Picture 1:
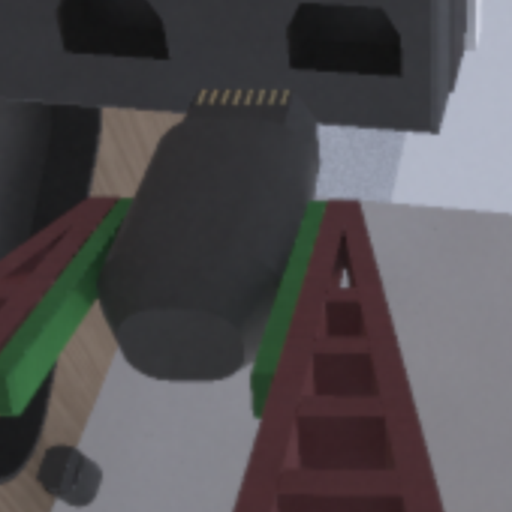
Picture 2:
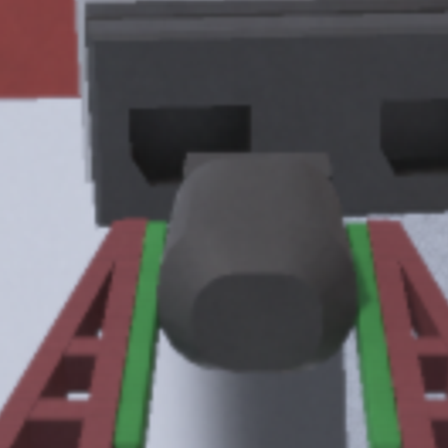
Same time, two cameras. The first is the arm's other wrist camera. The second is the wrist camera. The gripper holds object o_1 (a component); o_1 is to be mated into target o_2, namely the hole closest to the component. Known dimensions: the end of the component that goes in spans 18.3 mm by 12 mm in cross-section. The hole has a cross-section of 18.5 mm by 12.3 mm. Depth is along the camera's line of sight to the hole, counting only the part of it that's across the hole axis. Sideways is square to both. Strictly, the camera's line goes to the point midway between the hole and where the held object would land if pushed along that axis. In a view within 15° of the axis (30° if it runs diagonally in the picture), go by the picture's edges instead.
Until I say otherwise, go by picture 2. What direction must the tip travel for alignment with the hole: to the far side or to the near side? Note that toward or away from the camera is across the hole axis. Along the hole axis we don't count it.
Near side

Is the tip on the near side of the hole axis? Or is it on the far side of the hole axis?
Far side

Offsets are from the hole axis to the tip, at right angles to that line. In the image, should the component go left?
Yes

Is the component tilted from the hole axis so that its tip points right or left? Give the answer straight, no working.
Right

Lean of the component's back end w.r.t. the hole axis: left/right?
Left

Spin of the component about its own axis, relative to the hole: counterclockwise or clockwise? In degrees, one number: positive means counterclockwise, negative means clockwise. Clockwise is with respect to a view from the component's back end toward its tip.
0
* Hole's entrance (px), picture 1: (343, 39)
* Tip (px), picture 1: (251, 125)
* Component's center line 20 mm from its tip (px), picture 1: (222, 217)
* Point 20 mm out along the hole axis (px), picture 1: (311, 107)
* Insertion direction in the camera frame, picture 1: [0.15, -0.56, 0.81]
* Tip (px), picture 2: (257, 196)
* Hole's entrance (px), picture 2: (190, 146)
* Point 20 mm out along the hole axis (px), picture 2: (201, 182)
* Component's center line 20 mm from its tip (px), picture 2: (257, 248)
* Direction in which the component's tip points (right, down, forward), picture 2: [0.00, -0.32, 0.95]
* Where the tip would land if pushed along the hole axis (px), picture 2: (235, 146)
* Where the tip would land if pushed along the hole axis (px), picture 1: (301, 35)

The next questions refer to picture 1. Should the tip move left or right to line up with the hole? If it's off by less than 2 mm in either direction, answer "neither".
Right

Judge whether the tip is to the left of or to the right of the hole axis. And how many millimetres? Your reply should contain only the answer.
Left, 6.2 mm
